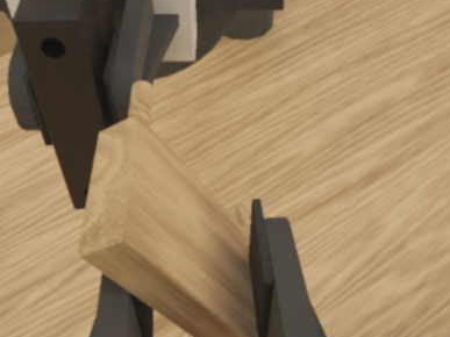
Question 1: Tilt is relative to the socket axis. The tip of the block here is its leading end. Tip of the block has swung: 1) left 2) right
2

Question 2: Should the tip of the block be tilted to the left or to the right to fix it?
The tip should be tilted to the left.

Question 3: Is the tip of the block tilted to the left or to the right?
The tip is tilted to the right.

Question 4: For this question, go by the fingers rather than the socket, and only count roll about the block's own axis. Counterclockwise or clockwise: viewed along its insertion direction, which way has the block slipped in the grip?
It has slipped counterclockwise in the grip.

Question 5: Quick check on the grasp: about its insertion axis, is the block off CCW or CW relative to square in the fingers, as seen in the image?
CCW

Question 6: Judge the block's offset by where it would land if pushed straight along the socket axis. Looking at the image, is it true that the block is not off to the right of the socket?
No

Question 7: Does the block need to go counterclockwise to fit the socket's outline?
No

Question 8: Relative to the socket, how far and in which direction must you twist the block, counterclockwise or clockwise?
Twist it 29° clockwise.
